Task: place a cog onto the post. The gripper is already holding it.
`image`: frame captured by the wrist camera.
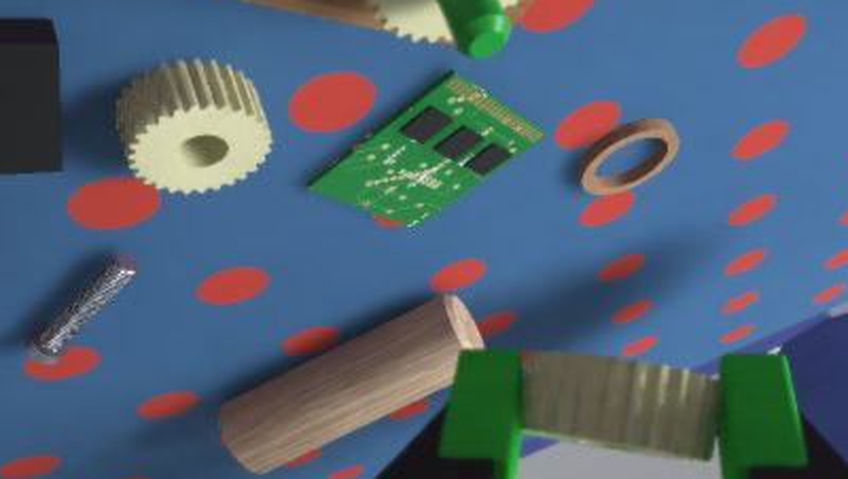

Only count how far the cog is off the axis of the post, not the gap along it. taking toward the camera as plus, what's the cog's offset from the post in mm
-9.9 mm

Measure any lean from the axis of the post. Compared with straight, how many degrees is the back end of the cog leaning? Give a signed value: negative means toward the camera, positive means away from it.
+7°

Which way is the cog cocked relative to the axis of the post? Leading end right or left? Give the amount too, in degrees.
33° right

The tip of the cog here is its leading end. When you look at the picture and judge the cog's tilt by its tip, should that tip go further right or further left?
The tip should go further left.
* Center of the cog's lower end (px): (625, 371)
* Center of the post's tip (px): (487, 44)
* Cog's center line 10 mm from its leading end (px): (614, 439)
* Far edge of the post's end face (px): (492, 55)
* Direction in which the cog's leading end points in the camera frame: [0.17, -0.98, 0.09]
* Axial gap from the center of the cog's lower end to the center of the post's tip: 52.6 mm
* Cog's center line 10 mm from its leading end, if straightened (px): (652, 433)
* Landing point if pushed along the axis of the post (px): (496, 83)
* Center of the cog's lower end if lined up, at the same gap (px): (624, 350)
